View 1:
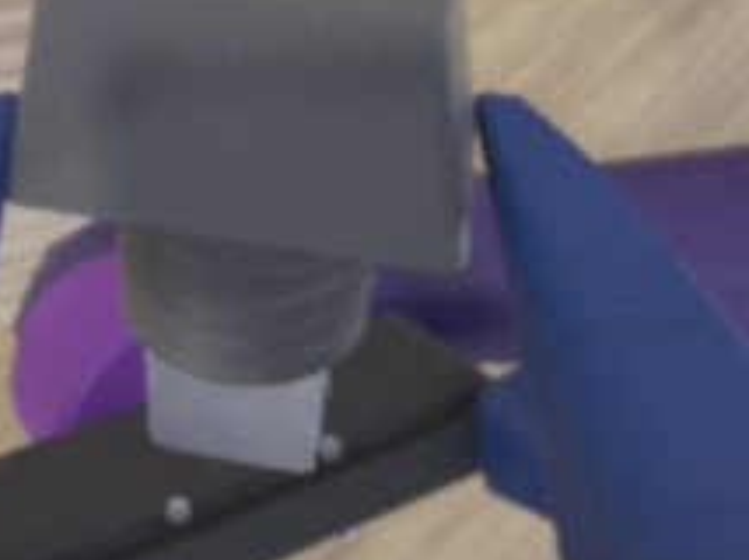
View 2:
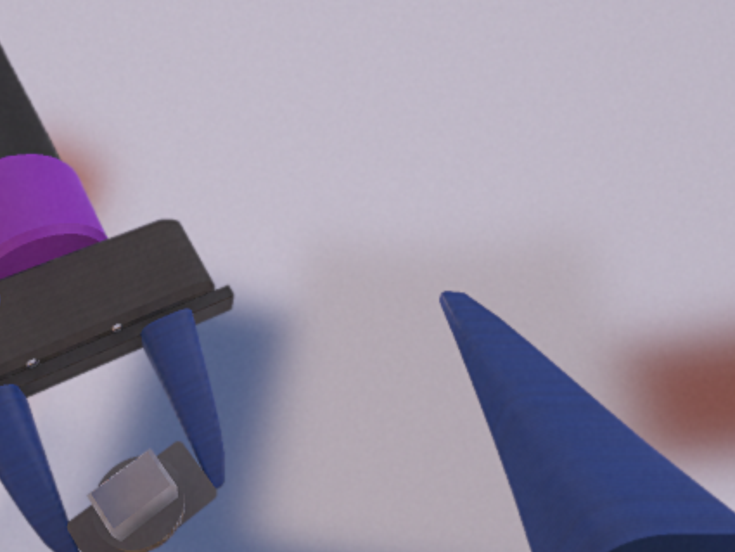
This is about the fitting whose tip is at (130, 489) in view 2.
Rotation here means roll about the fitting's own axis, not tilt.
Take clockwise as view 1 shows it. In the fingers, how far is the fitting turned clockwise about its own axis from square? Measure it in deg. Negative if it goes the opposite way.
10.8
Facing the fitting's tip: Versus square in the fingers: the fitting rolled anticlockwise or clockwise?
Anticlockwise
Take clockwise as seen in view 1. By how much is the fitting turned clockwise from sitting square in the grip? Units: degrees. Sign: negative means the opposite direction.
10.8
